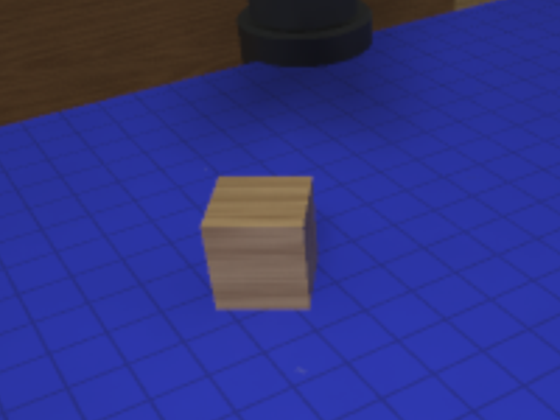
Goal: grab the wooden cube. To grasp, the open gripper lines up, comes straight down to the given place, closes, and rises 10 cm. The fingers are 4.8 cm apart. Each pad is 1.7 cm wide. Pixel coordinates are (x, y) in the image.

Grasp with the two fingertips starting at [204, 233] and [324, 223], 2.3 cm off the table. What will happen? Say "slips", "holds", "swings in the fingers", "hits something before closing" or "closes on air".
holds
